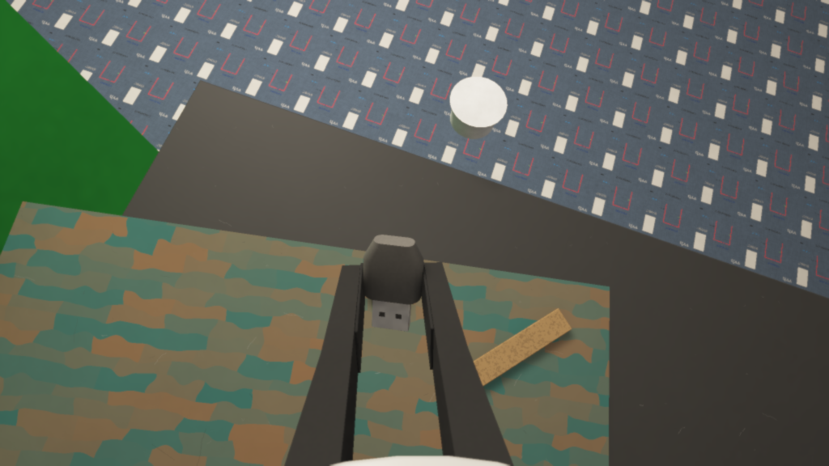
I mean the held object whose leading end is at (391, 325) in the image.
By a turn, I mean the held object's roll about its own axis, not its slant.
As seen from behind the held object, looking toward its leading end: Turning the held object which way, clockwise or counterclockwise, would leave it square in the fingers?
counterclockwise
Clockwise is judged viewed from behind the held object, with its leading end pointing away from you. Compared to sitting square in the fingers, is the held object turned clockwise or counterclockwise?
clockwise
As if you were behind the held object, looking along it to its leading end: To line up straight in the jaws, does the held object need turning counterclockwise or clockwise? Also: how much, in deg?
counterclockwise, 11°
